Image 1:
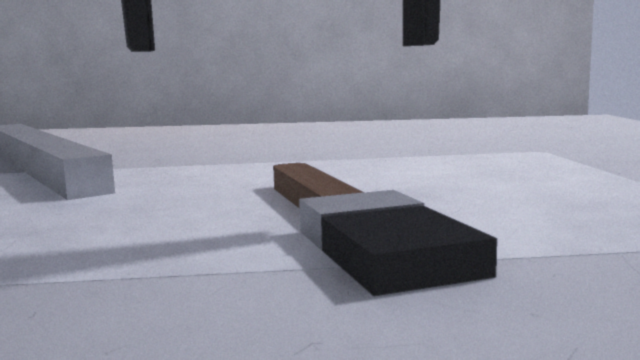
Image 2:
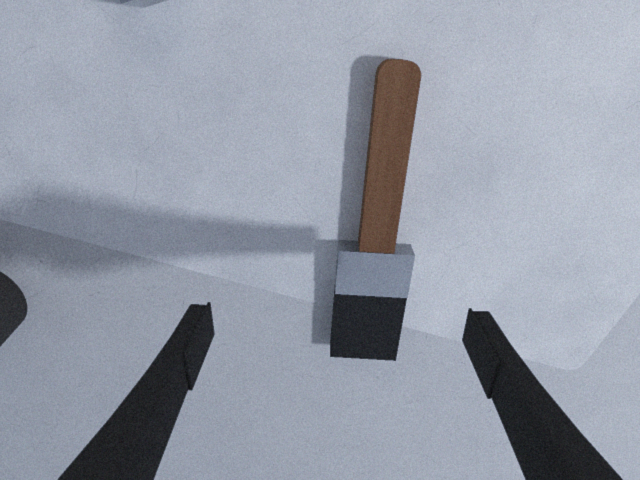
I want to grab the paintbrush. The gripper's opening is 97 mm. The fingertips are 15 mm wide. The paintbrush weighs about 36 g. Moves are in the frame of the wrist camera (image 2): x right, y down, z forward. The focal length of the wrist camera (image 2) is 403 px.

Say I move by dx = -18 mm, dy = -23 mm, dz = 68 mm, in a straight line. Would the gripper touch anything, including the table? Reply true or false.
true
